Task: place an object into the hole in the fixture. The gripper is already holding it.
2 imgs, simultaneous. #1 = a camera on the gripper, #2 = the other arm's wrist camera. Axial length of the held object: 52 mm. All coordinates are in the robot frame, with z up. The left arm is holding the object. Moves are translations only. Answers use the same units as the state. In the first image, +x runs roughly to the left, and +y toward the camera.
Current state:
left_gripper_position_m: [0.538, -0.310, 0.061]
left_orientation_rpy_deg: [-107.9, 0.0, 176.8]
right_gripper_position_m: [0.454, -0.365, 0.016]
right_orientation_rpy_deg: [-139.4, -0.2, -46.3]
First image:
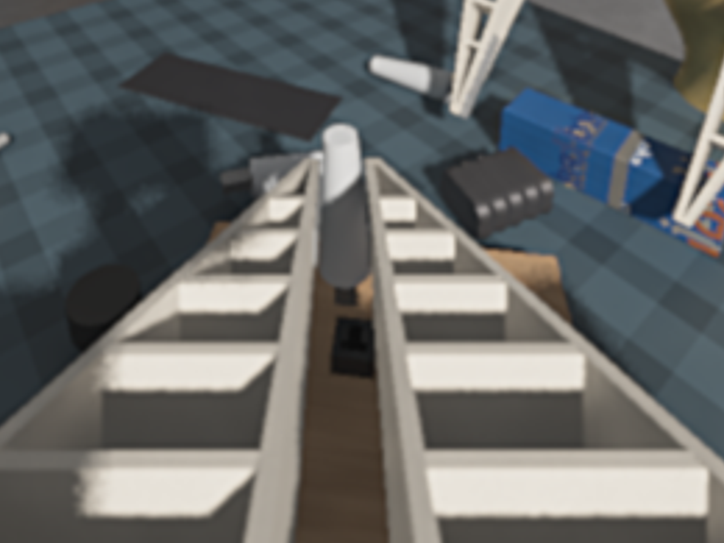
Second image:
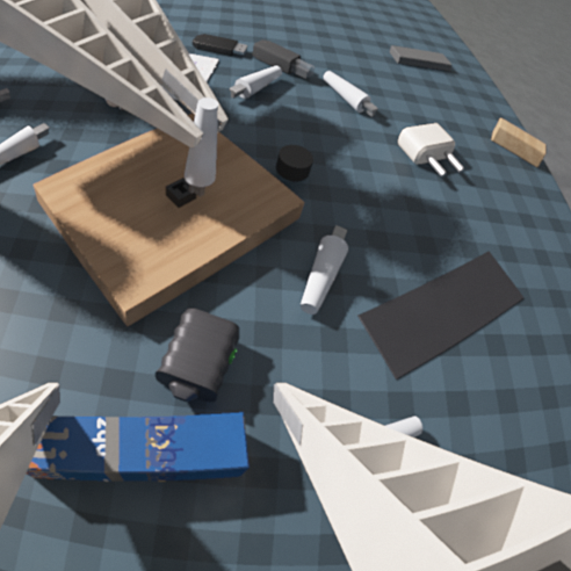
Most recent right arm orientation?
[-139.4, -0.2, -46.3]
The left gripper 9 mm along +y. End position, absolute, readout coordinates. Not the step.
[0.538, -0.301, 0.061]
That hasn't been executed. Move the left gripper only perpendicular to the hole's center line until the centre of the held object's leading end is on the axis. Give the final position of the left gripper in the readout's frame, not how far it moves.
[0.537, -0.300, 0.061]
